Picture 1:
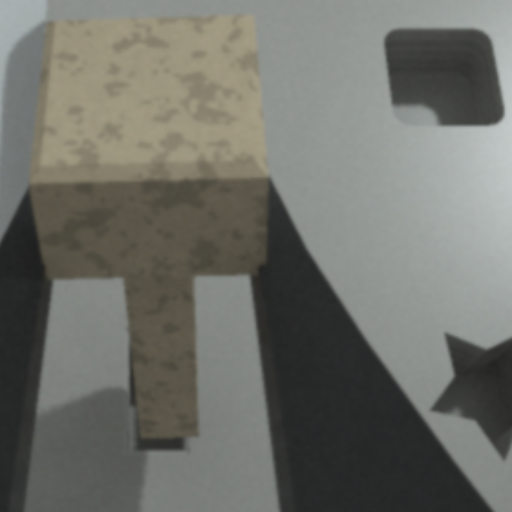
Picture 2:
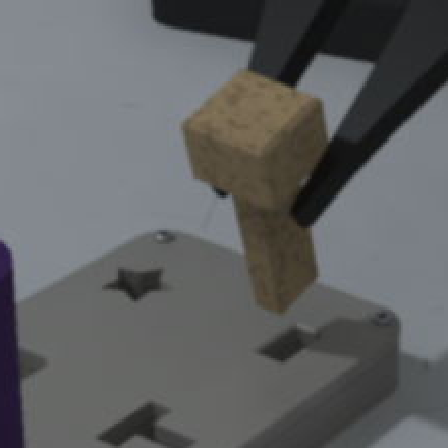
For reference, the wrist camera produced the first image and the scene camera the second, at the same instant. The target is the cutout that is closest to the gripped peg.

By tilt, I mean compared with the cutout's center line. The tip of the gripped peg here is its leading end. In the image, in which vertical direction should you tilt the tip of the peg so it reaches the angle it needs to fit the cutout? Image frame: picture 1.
Up
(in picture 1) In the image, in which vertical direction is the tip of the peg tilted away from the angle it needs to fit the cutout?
Down
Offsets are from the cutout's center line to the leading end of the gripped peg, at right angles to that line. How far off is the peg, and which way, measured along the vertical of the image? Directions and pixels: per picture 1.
1.8 mm toward the bottom
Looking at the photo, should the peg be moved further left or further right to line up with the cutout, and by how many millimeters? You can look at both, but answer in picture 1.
Further left, 1.5 mm
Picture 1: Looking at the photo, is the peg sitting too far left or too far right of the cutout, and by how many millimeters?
Too far right, 1.5 mm
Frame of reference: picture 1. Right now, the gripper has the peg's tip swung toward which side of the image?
Right
